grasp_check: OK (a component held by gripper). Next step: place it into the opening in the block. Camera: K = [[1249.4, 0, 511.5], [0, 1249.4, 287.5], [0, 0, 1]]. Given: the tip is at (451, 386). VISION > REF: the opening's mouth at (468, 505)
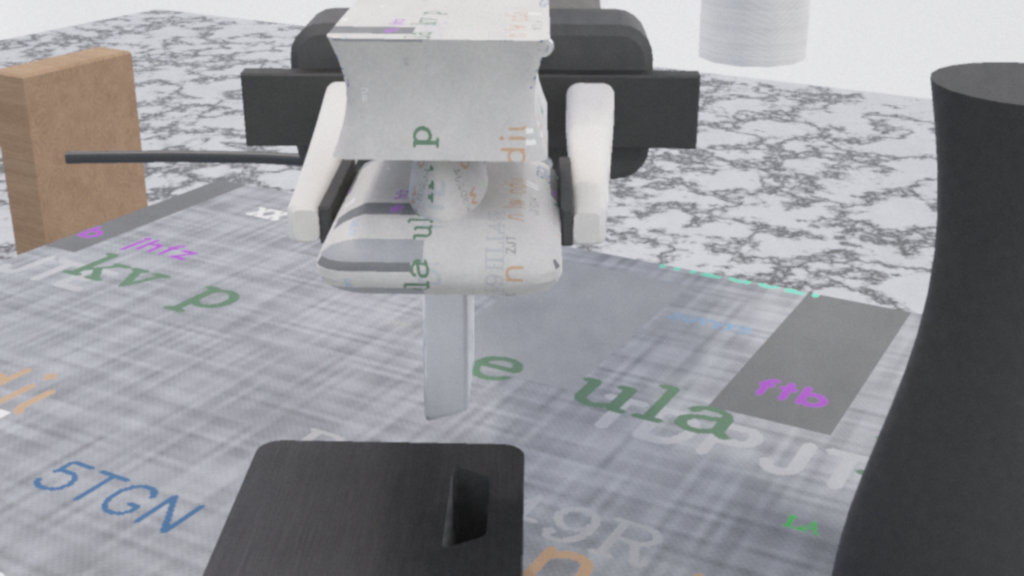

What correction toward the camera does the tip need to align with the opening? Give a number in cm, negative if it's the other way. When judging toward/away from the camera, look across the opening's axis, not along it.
-0.01
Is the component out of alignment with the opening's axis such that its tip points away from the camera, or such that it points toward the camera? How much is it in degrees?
0°
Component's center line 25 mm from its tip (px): (449, 264)
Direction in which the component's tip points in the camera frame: [-0.01, 0.93, 0.37]
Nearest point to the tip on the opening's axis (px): (467, 385)
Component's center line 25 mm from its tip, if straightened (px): (449, 264)
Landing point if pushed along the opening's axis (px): (452, 505)
